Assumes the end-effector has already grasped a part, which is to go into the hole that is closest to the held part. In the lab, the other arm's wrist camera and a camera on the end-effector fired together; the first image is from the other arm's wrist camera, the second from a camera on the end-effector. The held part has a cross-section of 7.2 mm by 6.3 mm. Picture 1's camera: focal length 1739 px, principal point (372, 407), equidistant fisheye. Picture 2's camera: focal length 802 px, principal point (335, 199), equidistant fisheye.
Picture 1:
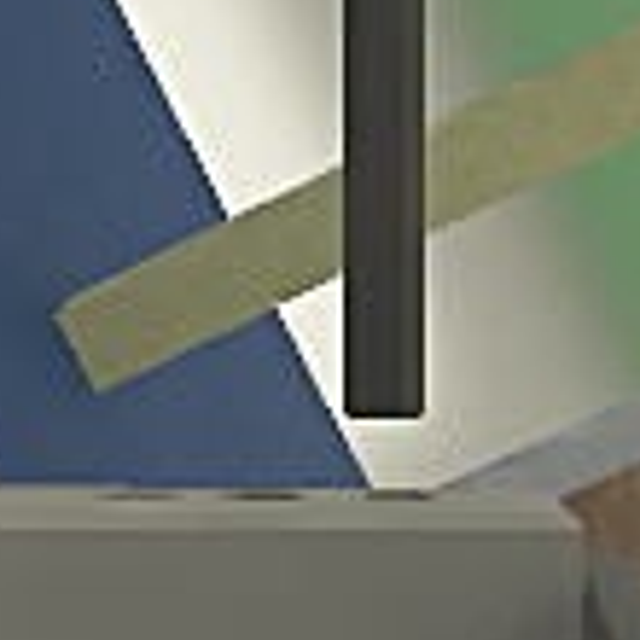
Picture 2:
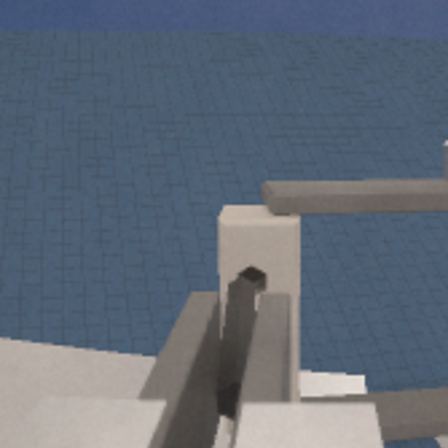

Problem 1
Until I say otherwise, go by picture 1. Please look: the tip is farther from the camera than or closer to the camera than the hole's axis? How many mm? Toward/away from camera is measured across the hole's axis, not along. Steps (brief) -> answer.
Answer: Picture 1: tip at (384, 416), hole at (388, 496)
Picture 2: tip at (241, 290), hole at (251, 281)
Let g be the gap along the axis, d the offset away from picture 1's camera, and s the offset to the right in picture 1
s ≈ -0.4 mm
In picture 1 it looks 7.1 mm out along the axis: 0.99 g + 0.11 d = 7.1
In picture 2 it looks -2.1 mm across the axis (right is positive): -0.99 d - 0.15 s = -2.1
Solving: g = 6.9 mm, d = 2.2 mm
So: 2.2 mm farther
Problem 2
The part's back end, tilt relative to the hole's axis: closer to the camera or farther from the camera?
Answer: closer
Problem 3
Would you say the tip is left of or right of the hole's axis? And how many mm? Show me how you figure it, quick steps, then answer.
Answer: Tip at (384, 416), hole at (388, 496)
Gap along the axis ≈ 6.8 mm
Pushed straight in, it lands at (384, 493)
Its miss has a component of 4.5 px left
Scale that way ≈ 11.43 px/mm
Offset = 4.5 / 11.43 = 0.4 mm
So: 0.4 mm left
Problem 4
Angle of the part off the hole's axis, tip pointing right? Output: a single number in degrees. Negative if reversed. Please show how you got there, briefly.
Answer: Tip at (384, 416)
30 mm back along its center line: (384, 73)
If it were straight, that would be at (384, 75)
The difference has a component of 0.2 px left
At about 11.43 px/mm, that's 0.2 / 11.43 = 0.0 mm
Its back end leans asin(0.0 / 30) = 0° that way
So: 0
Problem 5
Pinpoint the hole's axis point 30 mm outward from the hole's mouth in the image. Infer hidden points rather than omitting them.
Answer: (388, 150)
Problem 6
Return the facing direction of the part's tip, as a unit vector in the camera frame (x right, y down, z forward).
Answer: [0.00, 0.99, 0.10]
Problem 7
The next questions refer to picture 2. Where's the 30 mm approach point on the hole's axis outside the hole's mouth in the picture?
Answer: (246, 318)
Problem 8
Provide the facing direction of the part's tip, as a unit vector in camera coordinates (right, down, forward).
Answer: [-0.10, -0.16, 0.98]
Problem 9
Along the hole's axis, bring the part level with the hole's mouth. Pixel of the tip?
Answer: (242, 283)
